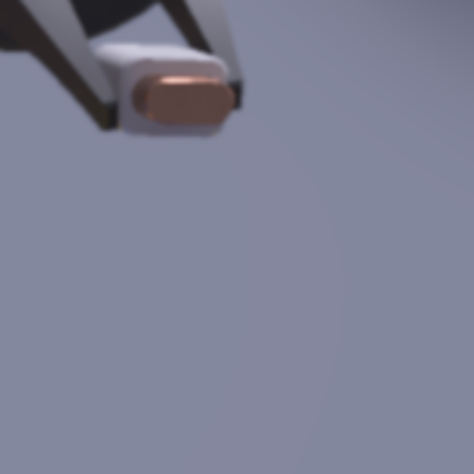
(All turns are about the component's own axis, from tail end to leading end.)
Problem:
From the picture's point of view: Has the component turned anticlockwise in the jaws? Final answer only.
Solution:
no

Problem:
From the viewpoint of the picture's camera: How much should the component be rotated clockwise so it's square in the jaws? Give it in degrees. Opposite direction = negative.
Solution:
-11

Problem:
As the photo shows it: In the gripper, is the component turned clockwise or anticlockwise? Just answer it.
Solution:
clockwise

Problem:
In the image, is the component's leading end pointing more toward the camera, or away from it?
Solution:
toward

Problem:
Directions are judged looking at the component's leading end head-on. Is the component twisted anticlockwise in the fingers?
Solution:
no
